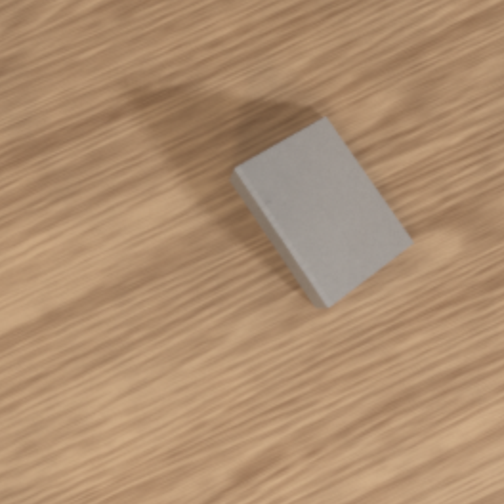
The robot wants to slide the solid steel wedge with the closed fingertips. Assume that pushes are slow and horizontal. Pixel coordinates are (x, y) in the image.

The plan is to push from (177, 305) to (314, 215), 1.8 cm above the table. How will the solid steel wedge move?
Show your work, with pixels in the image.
In the image, it goes mostly right.
The center of mass is at (311, 217). Projected to the push's height, it's at (316, 214).
The push's line passes through the center of mass.
Pushing right, through the center of mass, slides it with almost no turn.
Answer: It slides along with almost no turn.
